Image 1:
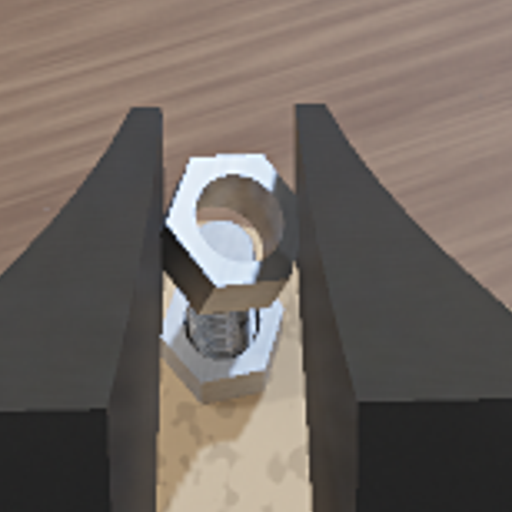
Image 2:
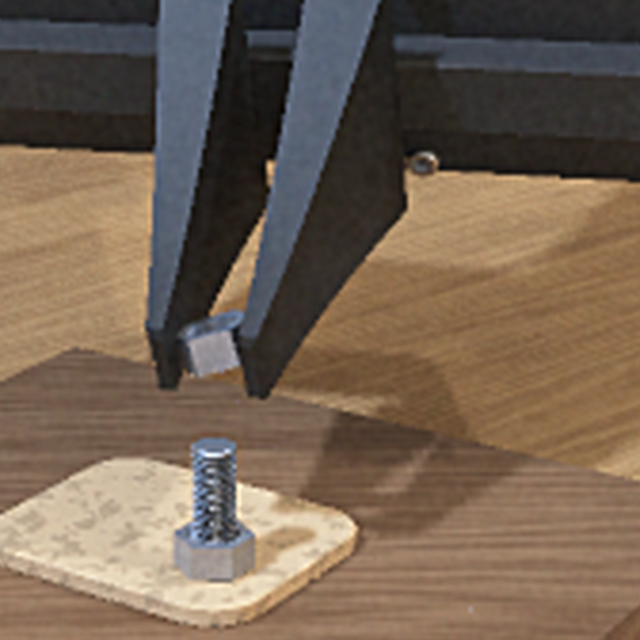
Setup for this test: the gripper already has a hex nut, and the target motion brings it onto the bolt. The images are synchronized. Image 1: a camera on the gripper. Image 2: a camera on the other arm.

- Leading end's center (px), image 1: [220, 249]
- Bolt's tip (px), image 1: [219, 252]
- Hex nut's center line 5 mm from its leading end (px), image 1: [239, 218]
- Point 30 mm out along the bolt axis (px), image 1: [213, 44]
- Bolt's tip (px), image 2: [214, 445]
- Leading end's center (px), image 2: [222, 361]
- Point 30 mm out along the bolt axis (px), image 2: [213, 222]
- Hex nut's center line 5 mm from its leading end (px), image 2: [211, 326]
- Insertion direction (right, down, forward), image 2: [0.03, 0.88, 0.47]
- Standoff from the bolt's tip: 10 mm
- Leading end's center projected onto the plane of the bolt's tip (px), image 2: [222, 432]
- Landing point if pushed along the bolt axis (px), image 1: [221, 308]
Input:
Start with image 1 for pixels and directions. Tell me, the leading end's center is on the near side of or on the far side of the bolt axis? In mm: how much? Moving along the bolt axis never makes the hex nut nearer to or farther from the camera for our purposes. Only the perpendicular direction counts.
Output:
Near side, 5 mm
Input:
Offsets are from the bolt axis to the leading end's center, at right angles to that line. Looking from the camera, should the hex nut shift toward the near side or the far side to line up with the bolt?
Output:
Far side
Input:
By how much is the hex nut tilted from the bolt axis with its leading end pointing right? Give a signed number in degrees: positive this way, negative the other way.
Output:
-17
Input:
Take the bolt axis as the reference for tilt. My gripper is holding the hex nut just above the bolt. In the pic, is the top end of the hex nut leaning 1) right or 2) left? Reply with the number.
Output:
1
